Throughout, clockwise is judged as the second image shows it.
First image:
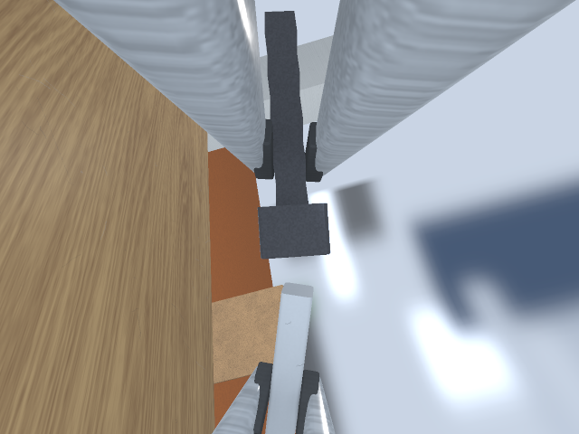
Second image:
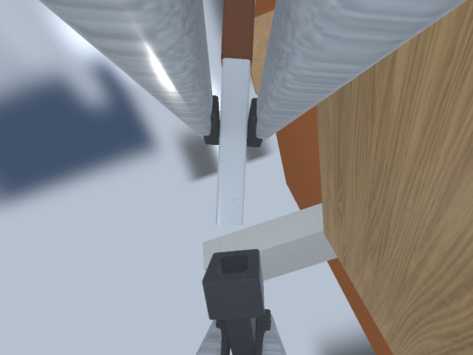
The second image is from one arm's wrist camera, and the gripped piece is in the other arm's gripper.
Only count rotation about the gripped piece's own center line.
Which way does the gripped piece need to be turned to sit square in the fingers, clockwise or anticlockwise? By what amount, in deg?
0 deg
